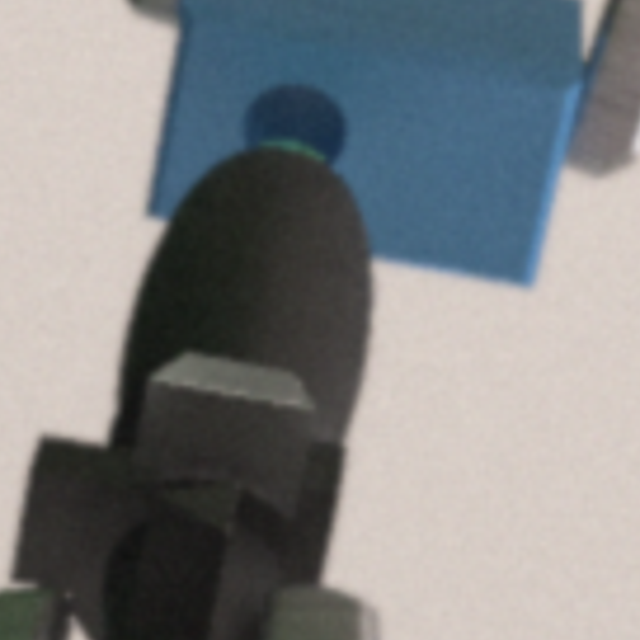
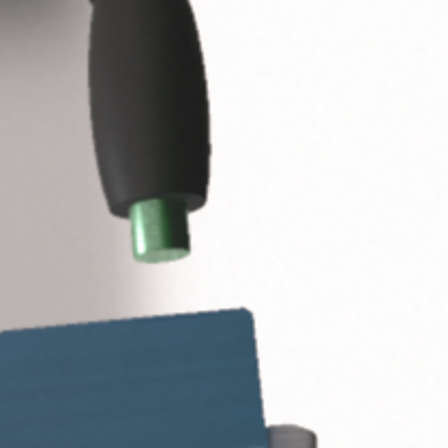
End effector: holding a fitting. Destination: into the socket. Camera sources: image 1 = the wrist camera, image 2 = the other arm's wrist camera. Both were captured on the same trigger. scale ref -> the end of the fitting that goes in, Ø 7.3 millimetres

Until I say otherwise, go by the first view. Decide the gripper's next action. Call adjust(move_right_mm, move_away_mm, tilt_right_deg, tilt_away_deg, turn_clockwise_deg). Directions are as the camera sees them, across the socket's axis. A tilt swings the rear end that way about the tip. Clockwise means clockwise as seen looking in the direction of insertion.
adjust(0.0, 0.0, 0, 0, 0)
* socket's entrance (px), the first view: (294, 131)
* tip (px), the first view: (282, 184)
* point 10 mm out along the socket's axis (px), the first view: (280, 194)
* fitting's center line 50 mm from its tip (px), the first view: (189, 606)
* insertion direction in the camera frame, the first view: [-0.01, -0.32, 0.95]
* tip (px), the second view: (162, 256)
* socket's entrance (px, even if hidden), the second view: (168, 325)
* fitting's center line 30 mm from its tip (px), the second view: (143, 31)
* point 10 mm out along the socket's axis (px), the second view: (161, 244)
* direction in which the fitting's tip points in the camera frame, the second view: [0.11, 0.92, -0.36]
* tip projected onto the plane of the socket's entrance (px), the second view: (168, 325)
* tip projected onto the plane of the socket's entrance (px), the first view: (294, 131)

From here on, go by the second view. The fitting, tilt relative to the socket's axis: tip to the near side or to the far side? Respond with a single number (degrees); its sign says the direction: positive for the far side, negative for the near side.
0
